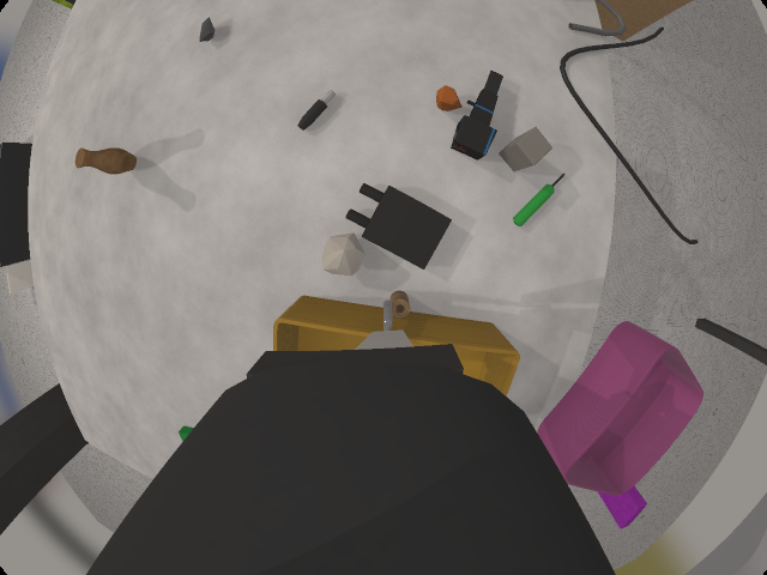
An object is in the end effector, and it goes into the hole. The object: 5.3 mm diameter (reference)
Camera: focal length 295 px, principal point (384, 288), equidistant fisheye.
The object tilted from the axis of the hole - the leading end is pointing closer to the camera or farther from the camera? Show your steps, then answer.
If it were straight, the object would be seen about 17° from end-on
It's seen about 24° from end-on
Its rear end leans 24 - 17 = 7° farther from the camera, so its leading end points closer to the camera
=> closer
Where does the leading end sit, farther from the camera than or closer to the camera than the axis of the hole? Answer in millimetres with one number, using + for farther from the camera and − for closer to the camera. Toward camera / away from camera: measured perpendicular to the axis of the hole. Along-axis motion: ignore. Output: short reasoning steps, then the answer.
Leading end at (387, 303), hole at (400, 309)
Gap along the axis ≈ 0.4 mm
Pushed straight in, it lands at (387, 303)
Its miss has a component of 6.6 px closer to the camera
Scale that way ≈ 1.45 px/mm
Offset = 6.6 / 1.45 = 4.6 mm
=> -4.6
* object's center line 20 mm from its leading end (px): (387, 317)
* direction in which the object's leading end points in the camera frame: [0.00, -0.37, 0.93]
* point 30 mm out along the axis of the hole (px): (401, 325)
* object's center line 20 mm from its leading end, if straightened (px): (387, 313)
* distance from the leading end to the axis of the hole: 9.2 mm
